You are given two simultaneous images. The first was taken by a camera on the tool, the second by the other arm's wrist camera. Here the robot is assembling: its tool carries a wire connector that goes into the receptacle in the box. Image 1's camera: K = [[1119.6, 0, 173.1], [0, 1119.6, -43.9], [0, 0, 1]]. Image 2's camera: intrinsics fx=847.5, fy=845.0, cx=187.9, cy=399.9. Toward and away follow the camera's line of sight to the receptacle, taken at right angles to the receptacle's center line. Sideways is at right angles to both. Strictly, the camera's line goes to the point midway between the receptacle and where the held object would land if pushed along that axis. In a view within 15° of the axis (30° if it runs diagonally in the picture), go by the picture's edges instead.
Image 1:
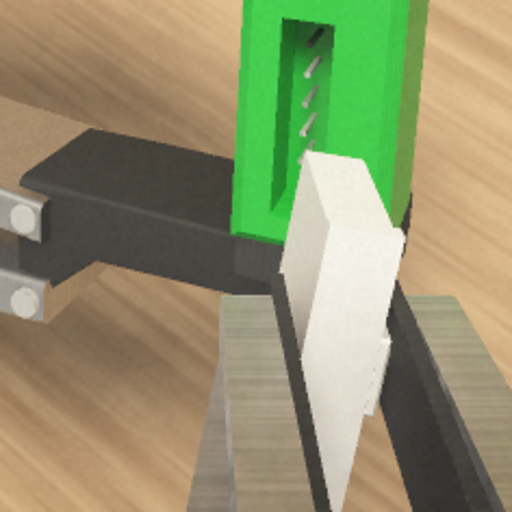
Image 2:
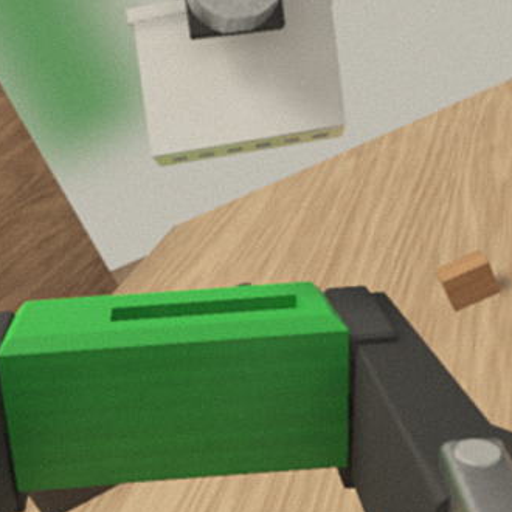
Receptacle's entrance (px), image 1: [301, 123]
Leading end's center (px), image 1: [309, 268]
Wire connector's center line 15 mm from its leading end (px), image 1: [326, 337]
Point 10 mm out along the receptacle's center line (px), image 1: [281, 152]
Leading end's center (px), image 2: [249, 147]
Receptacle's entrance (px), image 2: [205, 307]
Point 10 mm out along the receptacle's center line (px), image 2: [201, 242]
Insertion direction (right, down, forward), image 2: [0.06, 0.92, 0.40]
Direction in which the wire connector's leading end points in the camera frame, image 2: [0.13, 0.99, 0.06]
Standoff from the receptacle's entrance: 22 mm
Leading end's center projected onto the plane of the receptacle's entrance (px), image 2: [253, 291]
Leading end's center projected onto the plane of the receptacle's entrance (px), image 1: [348, 188]
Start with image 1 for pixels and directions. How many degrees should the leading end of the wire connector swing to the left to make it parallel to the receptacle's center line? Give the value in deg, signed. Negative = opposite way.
-17
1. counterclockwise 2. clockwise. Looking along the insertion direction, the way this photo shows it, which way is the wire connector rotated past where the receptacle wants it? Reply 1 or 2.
2
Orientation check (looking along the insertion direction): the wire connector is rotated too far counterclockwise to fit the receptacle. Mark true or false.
False
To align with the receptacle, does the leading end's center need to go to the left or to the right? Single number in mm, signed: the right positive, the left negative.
-10
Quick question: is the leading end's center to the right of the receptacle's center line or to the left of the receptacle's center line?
Right
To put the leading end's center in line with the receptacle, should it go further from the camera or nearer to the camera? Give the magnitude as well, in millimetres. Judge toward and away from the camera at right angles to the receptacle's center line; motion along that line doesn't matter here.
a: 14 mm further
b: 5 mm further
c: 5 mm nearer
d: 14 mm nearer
c
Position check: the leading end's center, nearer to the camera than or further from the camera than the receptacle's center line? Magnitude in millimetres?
5 mm further
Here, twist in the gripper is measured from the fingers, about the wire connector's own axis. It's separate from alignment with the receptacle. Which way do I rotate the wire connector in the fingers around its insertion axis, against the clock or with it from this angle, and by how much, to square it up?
Against the clock, 10°
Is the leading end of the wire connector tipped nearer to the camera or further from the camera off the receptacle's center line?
Further
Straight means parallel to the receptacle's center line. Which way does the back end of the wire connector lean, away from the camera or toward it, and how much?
Toward the camera, 12 degrees.
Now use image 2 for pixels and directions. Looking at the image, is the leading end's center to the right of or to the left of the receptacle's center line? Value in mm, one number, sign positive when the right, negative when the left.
8
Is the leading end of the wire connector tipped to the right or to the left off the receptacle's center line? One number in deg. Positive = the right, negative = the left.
5
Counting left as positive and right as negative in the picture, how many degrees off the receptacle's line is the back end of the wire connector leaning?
5°
